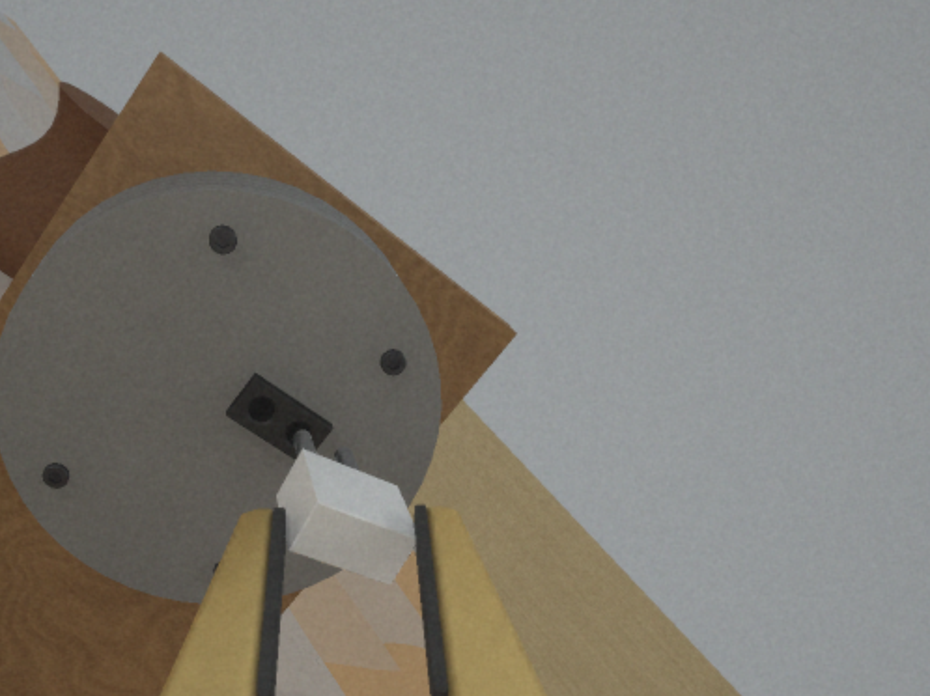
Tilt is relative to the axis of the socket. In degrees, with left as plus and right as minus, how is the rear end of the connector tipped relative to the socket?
-3°
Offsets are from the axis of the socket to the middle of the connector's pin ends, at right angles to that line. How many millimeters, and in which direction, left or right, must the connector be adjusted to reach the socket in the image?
6.4 mm, left
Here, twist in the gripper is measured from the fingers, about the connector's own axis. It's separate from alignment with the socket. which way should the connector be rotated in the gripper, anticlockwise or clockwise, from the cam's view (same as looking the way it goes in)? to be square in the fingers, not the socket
anticlockwise
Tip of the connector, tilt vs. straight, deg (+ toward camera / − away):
4°
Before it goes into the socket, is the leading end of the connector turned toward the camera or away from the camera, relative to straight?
toward
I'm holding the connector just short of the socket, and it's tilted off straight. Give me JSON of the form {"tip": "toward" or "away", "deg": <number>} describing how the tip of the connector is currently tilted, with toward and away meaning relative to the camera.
{"tip": "toward", "deg": 4}
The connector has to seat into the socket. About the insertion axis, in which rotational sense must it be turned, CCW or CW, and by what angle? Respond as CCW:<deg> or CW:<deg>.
CW:10
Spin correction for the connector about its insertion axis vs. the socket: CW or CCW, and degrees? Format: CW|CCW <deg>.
CW 10
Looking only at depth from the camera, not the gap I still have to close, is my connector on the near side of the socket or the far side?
It's on the far side.
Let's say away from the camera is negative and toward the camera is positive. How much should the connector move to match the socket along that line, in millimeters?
+2.2 mm
